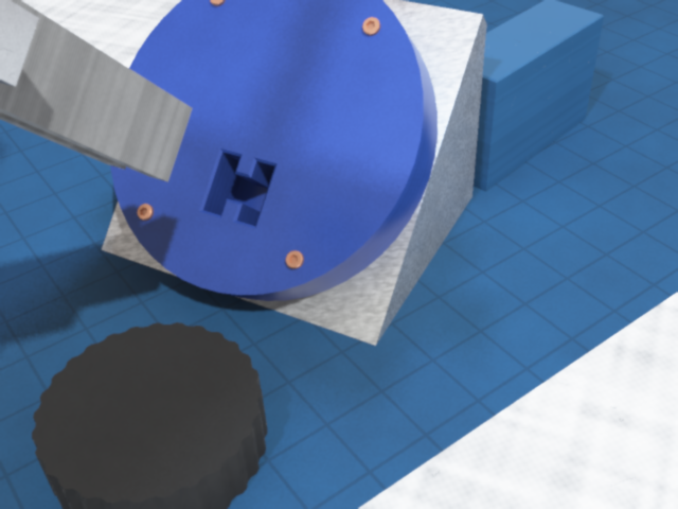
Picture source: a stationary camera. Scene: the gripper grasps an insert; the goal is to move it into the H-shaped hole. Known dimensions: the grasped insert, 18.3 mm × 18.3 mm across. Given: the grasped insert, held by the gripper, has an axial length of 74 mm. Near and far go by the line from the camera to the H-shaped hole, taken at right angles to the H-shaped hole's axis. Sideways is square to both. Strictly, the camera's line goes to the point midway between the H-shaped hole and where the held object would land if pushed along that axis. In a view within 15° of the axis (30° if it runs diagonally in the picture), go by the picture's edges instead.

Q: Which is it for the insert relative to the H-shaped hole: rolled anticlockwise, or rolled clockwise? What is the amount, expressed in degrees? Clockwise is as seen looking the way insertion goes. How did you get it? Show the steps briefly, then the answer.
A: Across its leading end, its midline runs from (139, 171) to (161, 103)
Matched to the H-shaped hole, that would run from (139, 171) to (161, 103)
So it's rolled about 0°
Answer: 0°
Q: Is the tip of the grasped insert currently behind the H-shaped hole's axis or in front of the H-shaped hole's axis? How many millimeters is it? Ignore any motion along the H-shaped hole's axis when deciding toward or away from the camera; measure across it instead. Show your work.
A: Leading end at (150, 137), H-shaped hole at (237, 187)
Gap along the axis ≈ 59.3 mm
Pushed straight in, it lands at (258, 192)
Its miss has a component of 20.7 px toward the viewer
Scale that way ≈ 2.83 px/mm
Offset = 20.7 / 2.83 = 7.3 mm
Answer: In front, 7.3 mm
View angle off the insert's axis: 37°
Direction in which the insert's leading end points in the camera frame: [0.34, 0.15, 0.93]
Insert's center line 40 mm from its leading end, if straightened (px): (35, 78)
